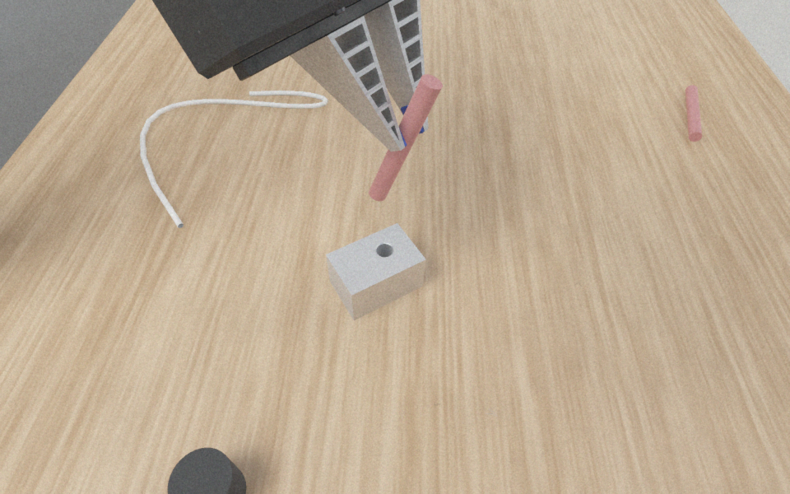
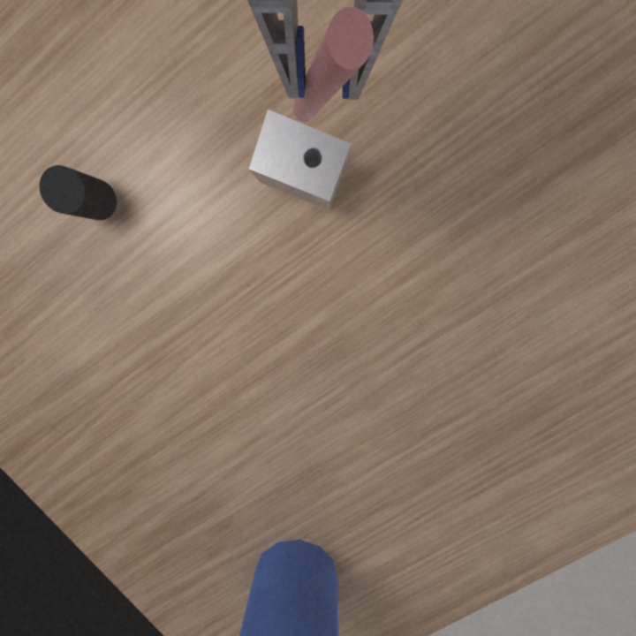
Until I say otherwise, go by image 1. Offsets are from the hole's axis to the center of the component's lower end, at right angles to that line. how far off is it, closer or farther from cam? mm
farther, 1.6 mm
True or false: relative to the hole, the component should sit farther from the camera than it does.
False
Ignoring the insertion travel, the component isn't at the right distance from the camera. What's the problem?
It's too far from the camera.
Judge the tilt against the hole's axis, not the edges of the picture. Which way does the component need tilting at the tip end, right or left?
Right
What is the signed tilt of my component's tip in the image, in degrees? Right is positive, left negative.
-18.9°
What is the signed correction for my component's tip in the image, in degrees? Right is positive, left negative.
18.9°
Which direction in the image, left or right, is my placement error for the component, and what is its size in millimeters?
Left, 4.2 mm
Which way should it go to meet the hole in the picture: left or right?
Right
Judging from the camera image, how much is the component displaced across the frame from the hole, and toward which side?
4.2 mm toward the left
